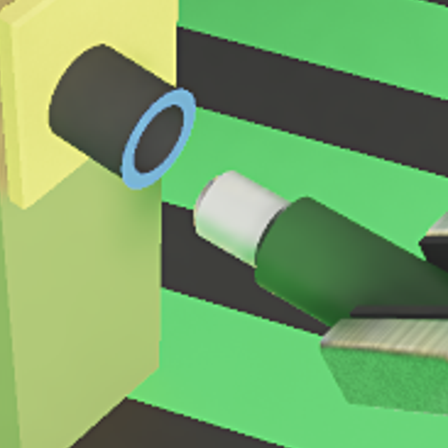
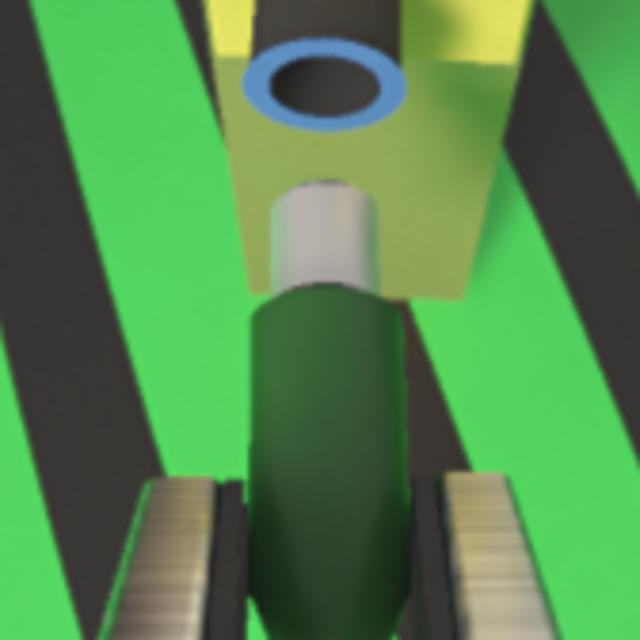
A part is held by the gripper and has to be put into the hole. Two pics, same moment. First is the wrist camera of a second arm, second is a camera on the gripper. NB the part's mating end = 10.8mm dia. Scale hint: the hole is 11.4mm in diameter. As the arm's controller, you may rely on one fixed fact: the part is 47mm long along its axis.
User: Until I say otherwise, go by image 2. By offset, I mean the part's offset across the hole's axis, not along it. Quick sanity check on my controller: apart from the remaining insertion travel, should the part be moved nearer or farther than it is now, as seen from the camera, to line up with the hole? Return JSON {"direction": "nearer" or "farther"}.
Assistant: {"direction": "nearer"}
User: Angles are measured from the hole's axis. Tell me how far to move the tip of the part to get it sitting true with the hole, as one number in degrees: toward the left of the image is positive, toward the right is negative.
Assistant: -2°
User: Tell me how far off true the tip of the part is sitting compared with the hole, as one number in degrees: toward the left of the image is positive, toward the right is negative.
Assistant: 2°
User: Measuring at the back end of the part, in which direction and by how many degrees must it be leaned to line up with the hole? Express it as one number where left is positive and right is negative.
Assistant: +2°
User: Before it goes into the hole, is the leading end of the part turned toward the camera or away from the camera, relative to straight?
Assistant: away
